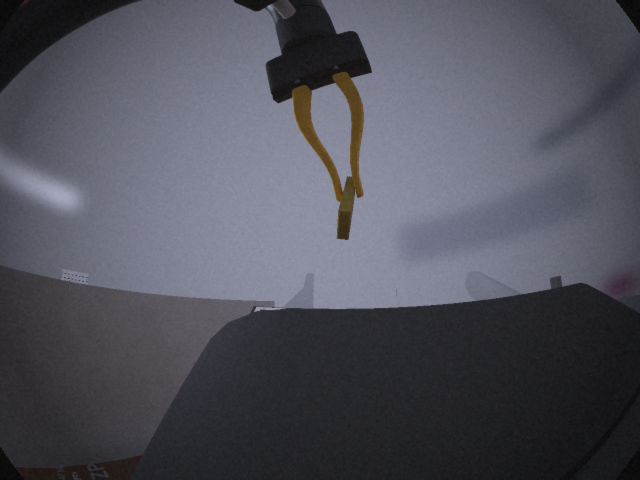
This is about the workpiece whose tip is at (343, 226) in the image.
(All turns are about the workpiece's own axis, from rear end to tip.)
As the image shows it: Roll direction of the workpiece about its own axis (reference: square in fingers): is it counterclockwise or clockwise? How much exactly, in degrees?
Clockwise, 19.8°
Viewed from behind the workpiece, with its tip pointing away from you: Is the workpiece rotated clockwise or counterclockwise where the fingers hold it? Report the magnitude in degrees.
Counterclockwise, 19.8°
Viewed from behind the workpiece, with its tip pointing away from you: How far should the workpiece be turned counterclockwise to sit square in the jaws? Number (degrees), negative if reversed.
-19.8
